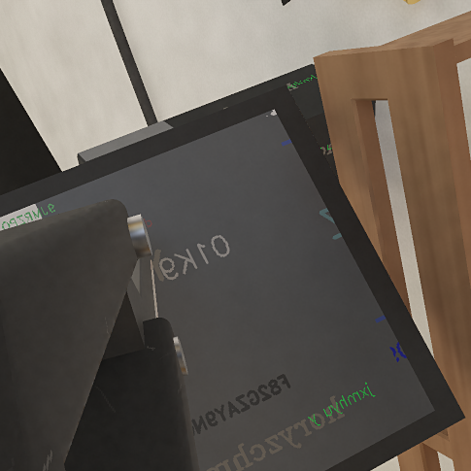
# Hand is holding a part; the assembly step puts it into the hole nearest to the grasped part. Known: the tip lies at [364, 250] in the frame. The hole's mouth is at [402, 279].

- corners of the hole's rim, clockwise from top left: [353, 101], [385, 101], [446, 438], [416, 421]
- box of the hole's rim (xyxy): [353, 101, 446, 438]
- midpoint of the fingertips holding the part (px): [127, 391]
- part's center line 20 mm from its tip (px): [278, 290]
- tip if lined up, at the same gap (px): [372, 293]
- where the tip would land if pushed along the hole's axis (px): [394, 236]
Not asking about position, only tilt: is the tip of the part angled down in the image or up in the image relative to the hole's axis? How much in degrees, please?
0°
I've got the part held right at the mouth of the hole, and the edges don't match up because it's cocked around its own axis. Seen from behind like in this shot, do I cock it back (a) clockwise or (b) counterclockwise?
a
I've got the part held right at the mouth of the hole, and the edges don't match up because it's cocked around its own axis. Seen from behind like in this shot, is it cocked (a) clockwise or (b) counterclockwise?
b
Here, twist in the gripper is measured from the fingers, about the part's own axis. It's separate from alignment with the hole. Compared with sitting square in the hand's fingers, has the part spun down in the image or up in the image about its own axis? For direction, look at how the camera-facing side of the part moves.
up
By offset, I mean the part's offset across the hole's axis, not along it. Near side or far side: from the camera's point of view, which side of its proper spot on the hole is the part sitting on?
Near side
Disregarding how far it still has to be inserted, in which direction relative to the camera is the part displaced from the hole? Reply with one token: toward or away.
toward
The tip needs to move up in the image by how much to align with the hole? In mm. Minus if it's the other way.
-8.4
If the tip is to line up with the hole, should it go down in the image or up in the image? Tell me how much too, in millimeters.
8.4 mm down
